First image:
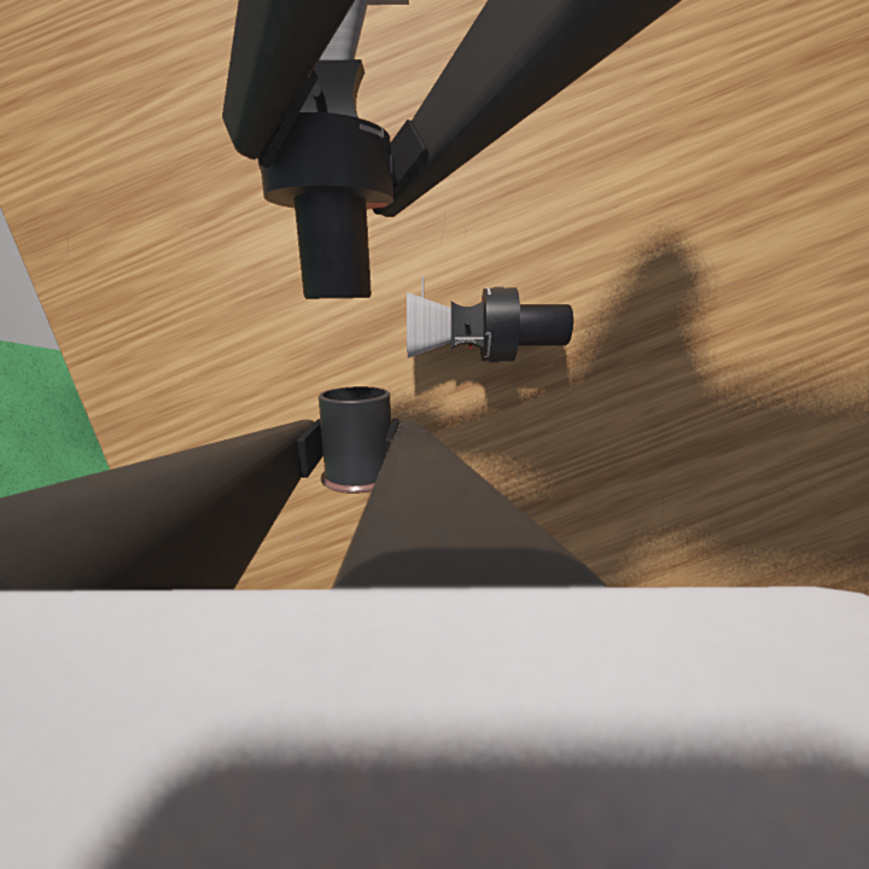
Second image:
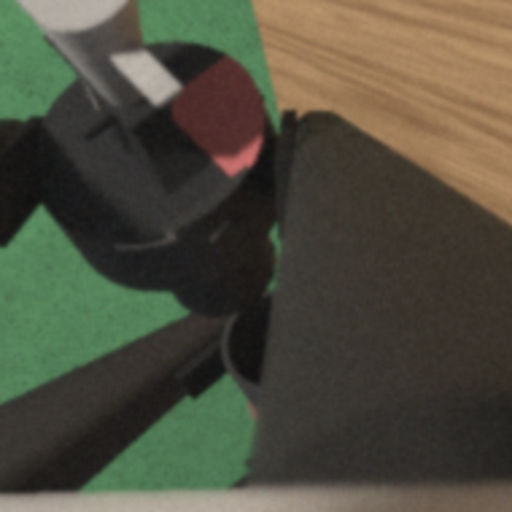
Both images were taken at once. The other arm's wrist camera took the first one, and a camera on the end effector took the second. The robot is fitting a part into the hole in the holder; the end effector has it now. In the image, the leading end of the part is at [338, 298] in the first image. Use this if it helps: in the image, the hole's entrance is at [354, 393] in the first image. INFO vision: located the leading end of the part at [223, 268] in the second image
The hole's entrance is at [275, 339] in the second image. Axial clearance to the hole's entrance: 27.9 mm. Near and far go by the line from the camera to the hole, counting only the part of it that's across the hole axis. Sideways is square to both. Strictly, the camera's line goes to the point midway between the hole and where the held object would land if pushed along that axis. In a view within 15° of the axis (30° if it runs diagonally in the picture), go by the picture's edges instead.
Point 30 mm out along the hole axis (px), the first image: [348, 290]
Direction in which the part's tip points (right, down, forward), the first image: [0.02, 0.95, 0.30]
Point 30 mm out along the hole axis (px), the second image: [235, 268]
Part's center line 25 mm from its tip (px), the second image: [178, 190]
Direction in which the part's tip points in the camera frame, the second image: [0.19, 0.55, 0.81]
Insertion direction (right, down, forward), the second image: [0.18, 0.54, 0.82]
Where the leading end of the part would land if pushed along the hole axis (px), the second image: [262, 333]
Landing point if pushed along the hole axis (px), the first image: [344, 394]

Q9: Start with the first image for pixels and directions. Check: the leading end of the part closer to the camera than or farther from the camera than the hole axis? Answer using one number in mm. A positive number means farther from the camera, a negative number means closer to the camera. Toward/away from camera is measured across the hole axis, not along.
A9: -0.7

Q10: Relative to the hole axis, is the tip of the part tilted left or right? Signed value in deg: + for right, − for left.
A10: 1
